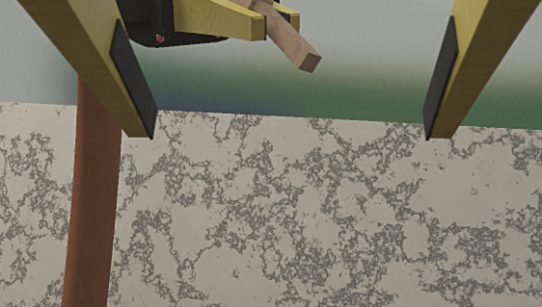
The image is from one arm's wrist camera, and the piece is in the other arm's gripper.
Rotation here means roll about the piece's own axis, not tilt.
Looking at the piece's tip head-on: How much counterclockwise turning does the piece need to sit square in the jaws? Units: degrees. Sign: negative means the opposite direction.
23

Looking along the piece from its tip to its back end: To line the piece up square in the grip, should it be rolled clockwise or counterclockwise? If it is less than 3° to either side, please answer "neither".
Counterclockwise

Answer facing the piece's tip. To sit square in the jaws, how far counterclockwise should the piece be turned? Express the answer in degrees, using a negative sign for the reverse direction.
23

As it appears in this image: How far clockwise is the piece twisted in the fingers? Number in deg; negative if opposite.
23
